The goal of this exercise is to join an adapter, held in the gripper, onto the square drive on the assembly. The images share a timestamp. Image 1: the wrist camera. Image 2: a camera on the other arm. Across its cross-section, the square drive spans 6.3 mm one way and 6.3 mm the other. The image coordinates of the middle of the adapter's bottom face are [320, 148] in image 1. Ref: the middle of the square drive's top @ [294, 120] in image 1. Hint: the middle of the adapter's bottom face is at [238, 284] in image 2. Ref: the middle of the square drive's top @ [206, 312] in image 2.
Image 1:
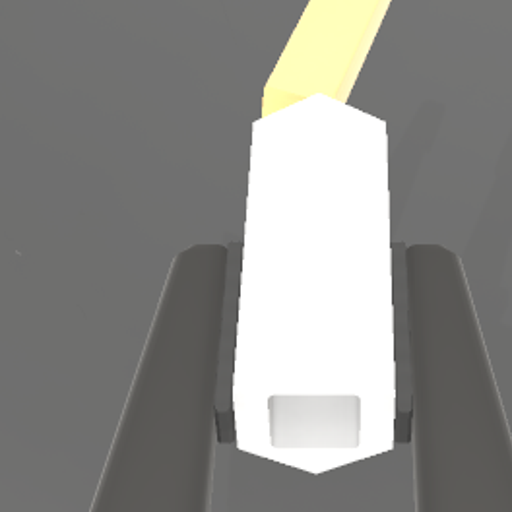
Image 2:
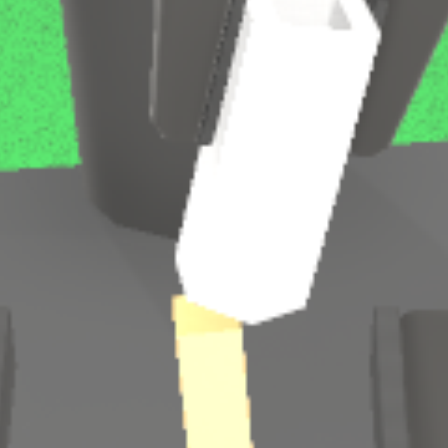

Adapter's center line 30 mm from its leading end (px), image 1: [314, 420]
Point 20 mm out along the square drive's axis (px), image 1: [220, 273]
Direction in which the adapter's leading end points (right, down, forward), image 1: [0.00, -0.71, 0.71]
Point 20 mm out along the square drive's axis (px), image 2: [190, 139]
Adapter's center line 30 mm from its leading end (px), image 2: [308, 10]
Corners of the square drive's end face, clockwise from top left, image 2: [172, 296], [236, 290], [241, 329], [175, 336]
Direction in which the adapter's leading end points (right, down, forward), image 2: [-0.21, 0.82, 0.54]
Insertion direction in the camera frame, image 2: [0.07, 0.81, 0.59]
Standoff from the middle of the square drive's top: 0.3 cm
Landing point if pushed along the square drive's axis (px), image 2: [240, 308]
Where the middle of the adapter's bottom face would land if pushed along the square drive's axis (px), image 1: [329, 128]
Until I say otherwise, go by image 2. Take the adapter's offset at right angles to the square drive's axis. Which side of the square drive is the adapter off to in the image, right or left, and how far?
Right, 3 mm
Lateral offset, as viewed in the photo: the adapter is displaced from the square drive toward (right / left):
Right
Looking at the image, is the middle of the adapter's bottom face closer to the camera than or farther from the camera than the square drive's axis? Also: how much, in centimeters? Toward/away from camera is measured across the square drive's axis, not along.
0.0 cm
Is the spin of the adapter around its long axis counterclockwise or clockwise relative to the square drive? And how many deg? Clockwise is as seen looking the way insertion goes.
Counterclockwise, 7°
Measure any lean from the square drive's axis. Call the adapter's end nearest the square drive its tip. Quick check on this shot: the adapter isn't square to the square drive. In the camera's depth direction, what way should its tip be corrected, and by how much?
Away from the camera, 2°
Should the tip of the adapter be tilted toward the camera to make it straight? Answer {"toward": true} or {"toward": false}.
{"toward": false}
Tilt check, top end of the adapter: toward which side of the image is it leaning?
Right
